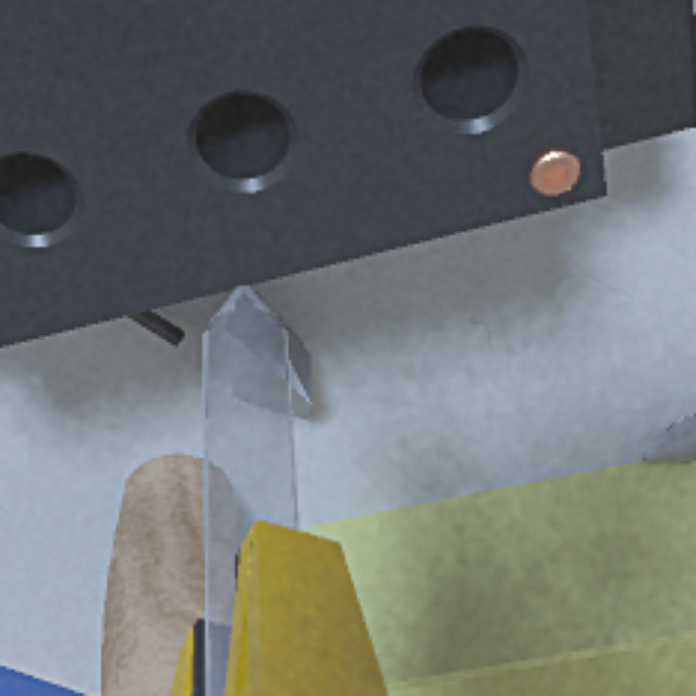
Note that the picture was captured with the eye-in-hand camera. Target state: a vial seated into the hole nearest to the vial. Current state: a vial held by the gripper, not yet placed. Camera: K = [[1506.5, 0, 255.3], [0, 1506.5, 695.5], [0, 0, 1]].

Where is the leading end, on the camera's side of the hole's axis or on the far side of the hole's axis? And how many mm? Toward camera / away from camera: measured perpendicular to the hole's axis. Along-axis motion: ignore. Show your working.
Leading end at [244, 293], hole at [243, 143]
Gap along the axis ≈ 22.9 mm
Pushed straight in, it lands at [239, 164]
Its miss has a component of 20.7 px away from the camera
Scale that way ≈ 8.1 px/mm
Offset = 20.7 / 8.1 = 2.6 mm
So: far side, 2.6 mm
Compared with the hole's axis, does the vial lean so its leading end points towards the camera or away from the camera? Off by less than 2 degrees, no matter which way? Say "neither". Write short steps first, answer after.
If it were straight, the vial would be seen about 37° from end-on
It's seen about 37° from end-on
Its rear end leans 37 - 37 = 0°
So: neither
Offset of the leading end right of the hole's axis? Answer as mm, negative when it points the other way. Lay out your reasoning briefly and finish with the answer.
Leading end at [244, 293], hole at [243, 143]
Gap along the axis ≈ 22.9 mm
Pushed straight in, it lands at [239, 164]
Its miss has a component of 3.7 px left
Scale that way ≈ 9.04 px/mm
Offset = 3.7 / 9.04 = 0.4 mm
So: -0.4
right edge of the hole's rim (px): [290, 141]
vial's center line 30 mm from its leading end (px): [250, 503]
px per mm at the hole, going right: 9.1
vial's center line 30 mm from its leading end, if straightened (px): [250, 503]
